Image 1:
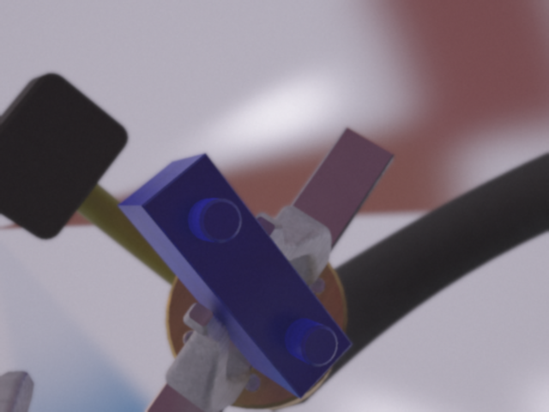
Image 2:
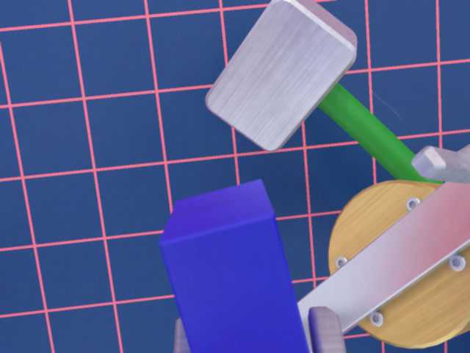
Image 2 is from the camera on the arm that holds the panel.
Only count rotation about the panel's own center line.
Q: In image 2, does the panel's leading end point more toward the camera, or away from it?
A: away
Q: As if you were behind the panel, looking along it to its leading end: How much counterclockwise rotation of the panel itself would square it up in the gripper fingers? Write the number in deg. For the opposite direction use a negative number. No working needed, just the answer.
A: -13
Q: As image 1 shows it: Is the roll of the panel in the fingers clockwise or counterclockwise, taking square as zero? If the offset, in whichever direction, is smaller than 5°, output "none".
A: clockwise
